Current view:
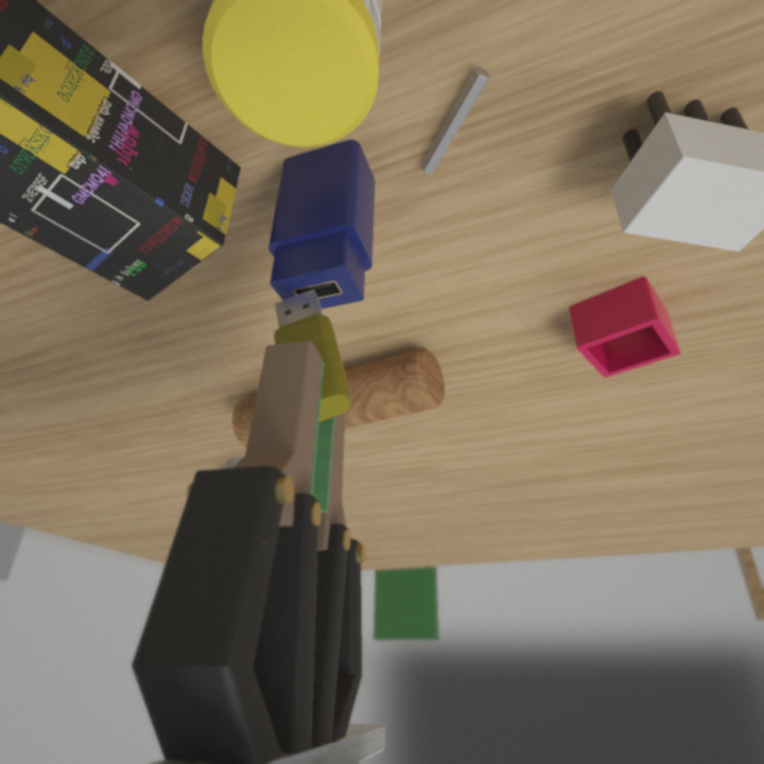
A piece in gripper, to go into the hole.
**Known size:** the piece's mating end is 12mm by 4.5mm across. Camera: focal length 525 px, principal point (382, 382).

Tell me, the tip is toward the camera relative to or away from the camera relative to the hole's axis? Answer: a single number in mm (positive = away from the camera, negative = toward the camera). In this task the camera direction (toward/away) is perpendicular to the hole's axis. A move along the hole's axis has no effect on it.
3.2

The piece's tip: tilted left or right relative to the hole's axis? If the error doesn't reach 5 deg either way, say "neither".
left

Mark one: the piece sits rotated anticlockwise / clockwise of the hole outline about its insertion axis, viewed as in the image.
clockwise

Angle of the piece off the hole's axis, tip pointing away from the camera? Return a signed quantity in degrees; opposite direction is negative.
12

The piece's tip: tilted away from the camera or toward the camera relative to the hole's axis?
away

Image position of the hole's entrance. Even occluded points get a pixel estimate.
(317, 291)

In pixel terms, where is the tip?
(296, 301)

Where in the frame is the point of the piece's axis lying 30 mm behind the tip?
(314, 380)

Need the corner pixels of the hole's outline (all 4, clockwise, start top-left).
(293, 290), (334, 281), (341, 292), (301, 301)

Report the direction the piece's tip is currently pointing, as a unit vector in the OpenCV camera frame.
[-0.24, -0.75, 0.61]

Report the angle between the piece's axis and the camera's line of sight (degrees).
42 deg

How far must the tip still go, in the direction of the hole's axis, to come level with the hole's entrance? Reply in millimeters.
2.0 mm

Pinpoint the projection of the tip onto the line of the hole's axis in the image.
(317, 297)

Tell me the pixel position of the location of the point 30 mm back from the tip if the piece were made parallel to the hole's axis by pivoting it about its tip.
(285, 393)

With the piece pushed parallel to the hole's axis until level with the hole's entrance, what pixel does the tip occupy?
(297, 295)

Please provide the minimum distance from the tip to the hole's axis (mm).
6.3 mm
